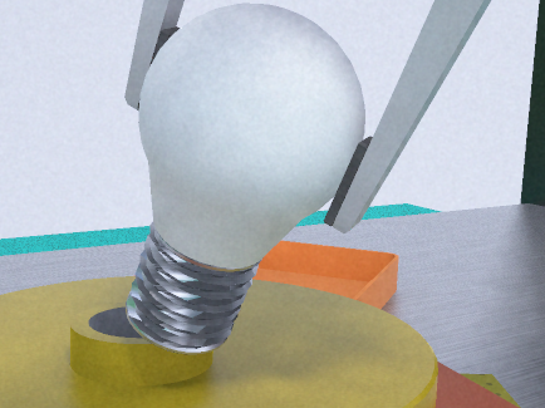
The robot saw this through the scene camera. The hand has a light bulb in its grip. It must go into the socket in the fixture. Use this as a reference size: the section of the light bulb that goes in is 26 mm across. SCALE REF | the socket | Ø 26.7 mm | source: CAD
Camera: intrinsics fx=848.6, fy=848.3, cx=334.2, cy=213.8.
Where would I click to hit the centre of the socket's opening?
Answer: (143, 320)
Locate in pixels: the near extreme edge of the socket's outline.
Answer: (142, 338)
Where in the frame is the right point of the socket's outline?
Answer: (196, 320)
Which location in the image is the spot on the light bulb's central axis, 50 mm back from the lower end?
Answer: (245, 138)
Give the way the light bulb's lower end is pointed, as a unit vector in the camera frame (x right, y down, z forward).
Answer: [-0.37, 0.81, 0.46]
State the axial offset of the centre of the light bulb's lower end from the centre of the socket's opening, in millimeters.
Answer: 5.3 mm
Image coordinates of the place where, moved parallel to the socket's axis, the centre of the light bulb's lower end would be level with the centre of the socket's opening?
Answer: (177, 341)
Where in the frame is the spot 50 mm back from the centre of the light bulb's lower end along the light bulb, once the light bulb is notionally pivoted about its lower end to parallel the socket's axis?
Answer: (182, 105)
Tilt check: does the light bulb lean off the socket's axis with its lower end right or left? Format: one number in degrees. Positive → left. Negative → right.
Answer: 14.8
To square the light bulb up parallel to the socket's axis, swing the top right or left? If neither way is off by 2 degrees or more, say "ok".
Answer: left
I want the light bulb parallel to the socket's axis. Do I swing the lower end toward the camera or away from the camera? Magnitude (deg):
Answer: toward, 22.1 degrees
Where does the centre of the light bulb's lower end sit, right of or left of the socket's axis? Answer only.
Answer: right
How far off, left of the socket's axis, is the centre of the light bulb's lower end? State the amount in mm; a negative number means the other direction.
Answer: -8.2
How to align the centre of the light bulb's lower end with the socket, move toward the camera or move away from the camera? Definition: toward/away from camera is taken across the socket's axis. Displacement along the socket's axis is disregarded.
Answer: away
